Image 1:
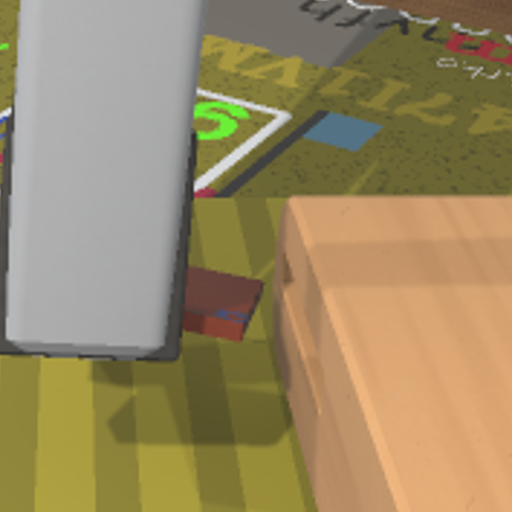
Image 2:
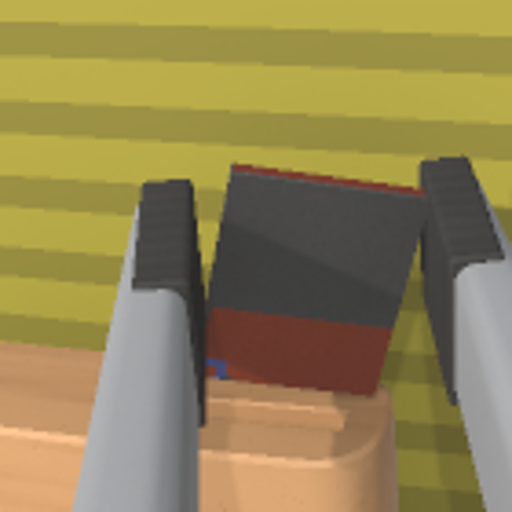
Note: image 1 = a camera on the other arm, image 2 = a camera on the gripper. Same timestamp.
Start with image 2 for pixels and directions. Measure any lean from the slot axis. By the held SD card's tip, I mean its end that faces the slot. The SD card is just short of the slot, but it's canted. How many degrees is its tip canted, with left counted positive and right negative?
+14°
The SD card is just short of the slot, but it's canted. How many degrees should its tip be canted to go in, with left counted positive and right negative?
-14°
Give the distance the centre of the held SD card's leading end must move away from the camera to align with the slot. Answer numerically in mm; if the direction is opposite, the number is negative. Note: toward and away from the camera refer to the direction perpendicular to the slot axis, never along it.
1
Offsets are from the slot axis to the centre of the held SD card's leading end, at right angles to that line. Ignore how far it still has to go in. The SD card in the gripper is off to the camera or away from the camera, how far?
To the camera, 1 mm.
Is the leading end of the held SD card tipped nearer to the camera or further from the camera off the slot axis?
Further
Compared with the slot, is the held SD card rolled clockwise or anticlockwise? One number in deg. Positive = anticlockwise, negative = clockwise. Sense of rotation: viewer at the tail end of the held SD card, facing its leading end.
18
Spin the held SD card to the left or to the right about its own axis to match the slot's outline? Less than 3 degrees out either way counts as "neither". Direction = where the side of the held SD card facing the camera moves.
Left
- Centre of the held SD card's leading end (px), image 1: [253, 309]
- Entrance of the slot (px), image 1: [300, 325]
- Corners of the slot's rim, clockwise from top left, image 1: [283, 251], [323, 376], [319, 412], [280, 282]
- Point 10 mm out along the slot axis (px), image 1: [213, 327]
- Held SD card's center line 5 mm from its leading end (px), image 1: [212, 300]
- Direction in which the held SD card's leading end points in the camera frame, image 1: [0.98, 0.18, -0.08]
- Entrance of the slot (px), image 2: [248, 412]
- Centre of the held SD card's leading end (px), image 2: [283, 382]
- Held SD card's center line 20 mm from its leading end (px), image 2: [312, 261]
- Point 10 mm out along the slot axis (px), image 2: [241, 348]
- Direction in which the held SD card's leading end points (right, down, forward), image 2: [-0.19, 0.83, 0.52]
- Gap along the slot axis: 5 mm
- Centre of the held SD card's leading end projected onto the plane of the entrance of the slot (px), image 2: [286, 411]
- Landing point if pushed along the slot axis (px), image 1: [292, 309]
